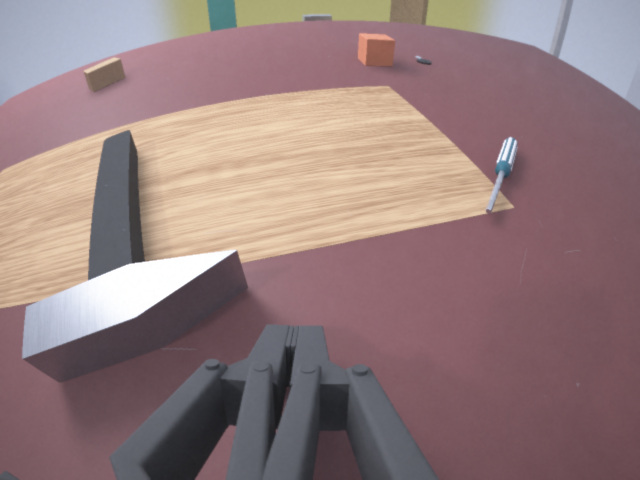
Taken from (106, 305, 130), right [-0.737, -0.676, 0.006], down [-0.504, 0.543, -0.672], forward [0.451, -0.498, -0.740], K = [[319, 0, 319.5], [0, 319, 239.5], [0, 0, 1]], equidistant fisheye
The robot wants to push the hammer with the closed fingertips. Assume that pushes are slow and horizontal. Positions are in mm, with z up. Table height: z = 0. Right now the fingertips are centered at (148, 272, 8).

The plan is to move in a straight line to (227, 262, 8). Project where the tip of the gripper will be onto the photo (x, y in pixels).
(207, 236)

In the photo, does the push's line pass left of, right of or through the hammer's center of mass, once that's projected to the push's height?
Right of it

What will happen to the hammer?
It slides, and turns counterclockwise by about 40° (seen from above).
